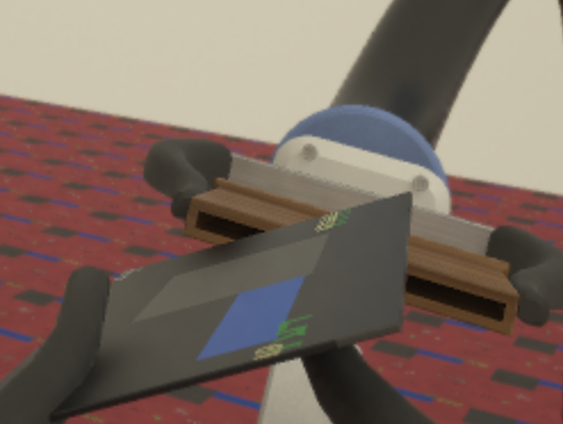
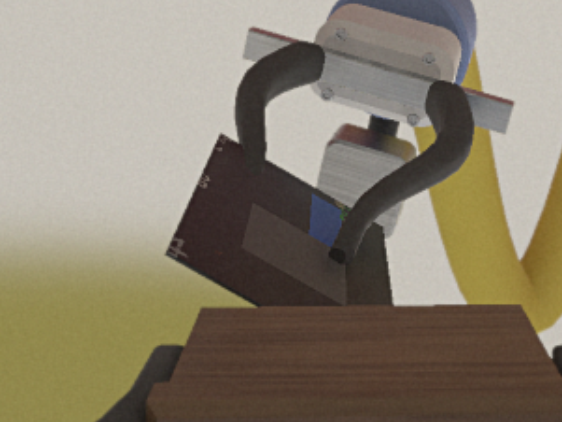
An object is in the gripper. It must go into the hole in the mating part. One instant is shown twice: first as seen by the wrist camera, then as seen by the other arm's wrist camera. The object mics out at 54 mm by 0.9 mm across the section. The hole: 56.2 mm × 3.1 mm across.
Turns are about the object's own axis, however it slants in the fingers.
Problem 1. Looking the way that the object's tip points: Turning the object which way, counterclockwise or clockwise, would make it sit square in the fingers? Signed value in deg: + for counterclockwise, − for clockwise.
-17

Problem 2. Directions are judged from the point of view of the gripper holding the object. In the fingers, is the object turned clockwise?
no

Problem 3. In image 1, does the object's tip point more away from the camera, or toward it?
away
